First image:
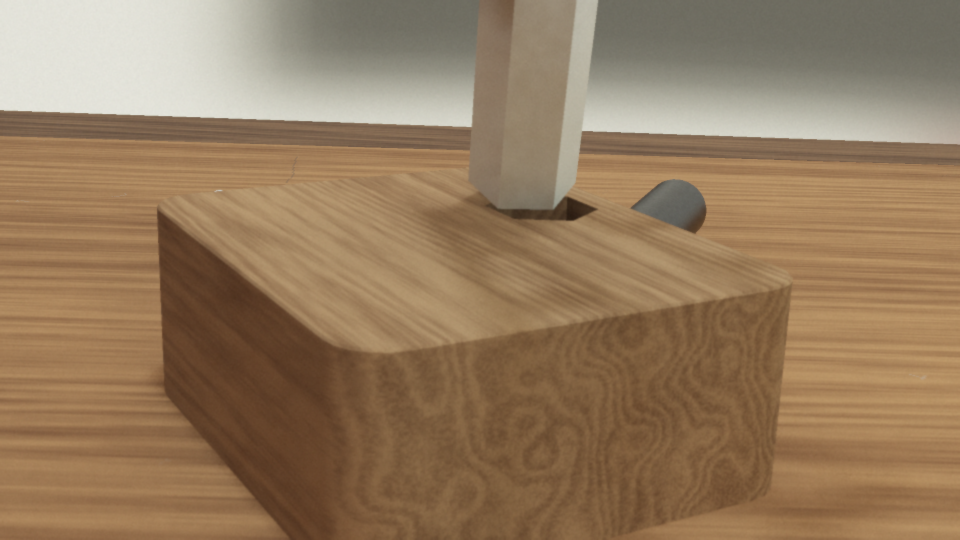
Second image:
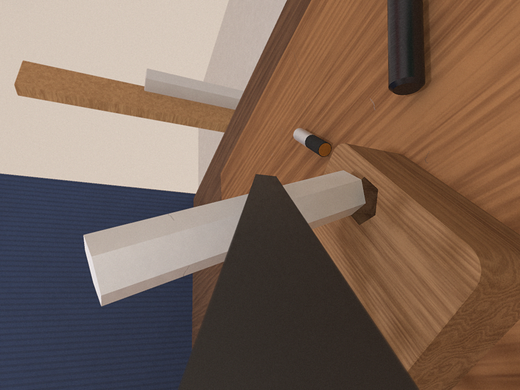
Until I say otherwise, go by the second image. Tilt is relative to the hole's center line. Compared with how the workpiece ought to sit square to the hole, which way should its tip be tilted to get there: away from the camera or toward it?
Toward it
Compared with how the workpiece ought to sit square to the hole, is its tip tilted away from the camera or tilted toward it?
Away from the camera
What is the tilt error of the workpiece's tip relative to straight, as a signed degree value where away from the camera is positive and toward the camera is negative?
+13°
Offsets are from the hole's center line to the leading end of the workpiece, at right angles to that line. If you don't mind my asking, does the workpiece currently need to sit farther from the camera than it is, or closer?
closer
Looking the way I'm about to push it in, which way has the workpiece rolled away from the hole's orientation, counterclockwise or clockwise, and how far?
Counterclockwise, 4°.
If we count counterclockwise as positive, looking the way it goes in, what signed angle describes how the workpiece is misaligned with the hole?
4°
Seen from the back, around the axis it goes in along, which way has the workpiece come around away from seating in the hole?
Counterclockwise
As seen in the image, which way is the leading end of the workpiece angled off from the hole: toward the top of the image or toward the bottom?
top
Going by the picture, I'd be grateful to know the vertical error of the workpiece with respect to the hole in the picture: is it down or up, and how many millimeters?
Up, 2.9 mm
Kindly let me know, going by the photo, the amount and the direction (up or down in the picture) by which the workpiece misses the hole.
Up, 2.9 mm
